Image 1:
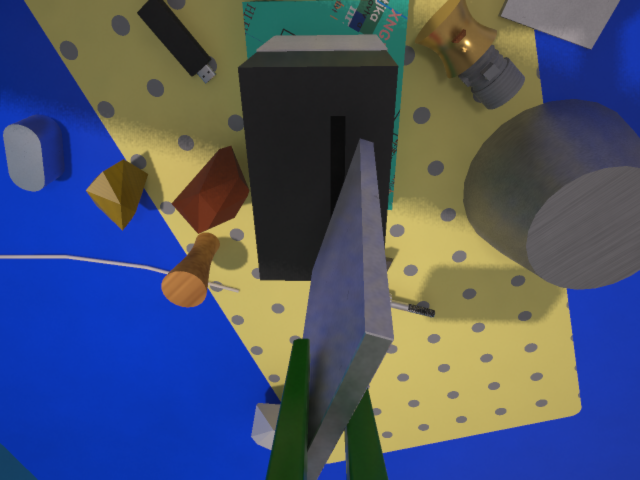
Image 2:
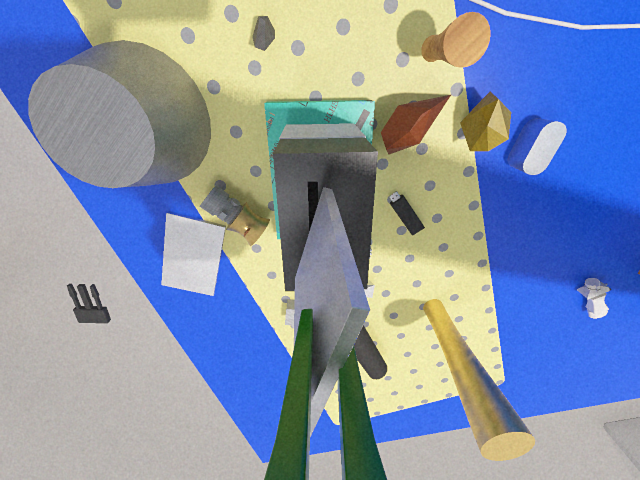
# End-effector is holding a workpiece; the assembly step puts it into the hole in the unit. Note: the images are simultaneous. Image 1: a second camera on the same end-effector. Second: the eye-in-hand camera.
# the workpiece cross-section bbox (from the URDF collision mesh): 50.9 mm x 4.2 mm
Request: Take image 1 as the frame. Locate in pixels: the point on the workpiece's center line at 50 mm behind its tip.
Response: [333, 314]

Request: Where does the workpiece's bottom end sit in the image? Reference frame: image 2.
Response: [312, 236]

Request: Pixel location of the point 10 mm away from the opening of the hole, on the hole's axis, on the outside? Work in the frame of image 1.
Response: [337, 202]

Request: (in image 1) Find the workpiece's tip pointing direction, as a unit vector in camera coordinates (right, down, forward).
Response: [0.07, -0.52, 0.85]

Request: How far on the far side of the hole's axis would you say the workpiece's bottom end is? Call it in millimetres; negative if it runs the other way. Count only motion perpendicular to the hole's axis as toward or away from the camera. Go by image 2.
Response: -2.2

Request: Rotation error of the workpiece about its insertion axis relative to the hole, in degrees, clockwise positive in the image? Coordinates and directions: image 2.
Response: +17

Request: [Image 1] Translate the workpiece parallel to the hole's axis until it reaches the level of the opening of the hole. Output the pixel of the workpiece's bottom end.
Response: [339, 195]

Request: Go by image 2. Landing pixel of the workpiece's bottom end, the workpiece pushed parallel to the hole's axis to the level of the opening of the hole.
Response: [312, 225]

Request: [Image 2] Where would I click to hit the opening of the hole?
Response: [313, 229]

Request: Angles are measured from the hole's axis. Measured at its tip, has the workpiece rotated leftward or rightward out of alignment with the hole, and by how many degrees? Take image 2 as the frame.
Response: Leftward, 2°

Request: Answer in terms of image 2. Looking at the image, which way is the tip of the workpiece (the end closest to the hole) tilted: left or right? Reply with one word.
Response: left

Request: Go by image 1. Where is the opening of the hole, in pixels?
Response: [337, 190]

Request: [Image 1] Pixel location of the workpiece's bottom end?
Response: [340, 212]

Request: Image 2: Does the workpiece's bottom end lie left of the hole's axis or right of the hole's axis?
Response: Left

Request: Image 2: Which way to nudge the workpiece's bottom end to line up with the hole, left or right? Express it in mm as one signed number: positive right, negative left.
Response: +0.9

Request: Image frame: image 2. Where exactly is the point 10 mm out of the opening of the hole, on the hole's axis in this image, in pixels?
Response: [314, 238]

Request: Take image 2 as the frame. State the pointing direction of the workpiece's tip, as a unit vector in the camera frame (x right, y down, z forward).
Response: [-0.06, -0.46, 0.88]

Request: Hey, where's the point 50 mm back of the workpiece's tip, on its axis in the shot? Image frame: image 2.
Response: [318, 304]

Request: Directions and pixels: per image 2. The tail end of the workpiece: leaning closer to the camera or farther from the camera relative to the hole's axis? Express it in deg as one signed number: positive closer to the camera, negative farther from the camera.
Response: +1

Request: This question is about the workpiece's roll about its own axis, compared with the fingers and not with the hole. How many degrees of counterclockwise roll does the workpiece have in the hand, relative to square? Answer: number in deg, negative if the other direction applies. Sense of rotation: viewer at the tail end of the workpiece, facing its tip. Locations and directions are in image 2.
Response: -17
